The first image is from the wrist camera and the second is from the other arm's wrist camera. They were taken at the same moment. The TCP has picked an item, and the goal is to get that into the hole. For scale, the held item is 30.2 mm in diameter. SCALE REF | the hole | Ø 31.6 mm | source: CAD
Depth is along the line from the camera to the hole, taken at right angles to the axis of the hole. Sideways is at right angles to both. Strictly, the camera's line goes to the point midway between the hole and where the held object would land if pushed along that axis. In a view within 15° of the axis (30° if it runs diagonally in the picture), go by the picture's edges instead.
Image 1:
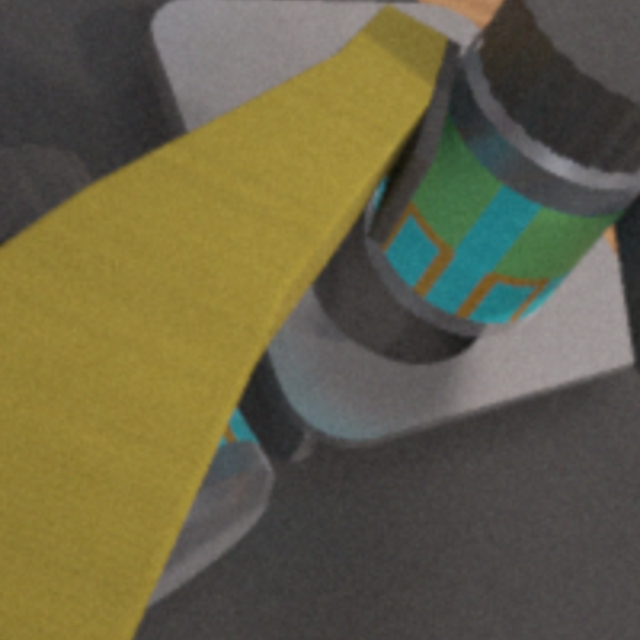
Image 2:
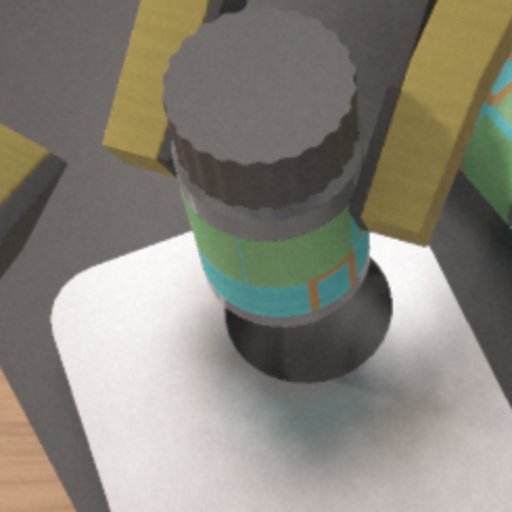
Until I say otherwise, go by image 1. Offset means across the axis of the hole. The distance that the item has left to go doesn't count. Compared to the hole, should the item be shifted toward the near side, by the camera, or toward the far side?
Toward the far side, 2 mm.
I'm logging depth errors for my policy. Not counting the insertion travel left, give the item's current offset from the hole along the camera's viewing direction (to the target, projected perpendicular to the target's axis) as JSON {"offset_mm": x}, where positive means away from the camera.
{"offset_mm": -2}
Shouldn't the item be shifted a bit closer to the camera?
No
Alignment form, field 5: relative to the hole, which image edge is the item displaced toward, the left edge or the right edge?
Right edge
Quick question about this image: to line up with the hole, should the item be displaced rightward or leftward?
It should be displaced leftward.
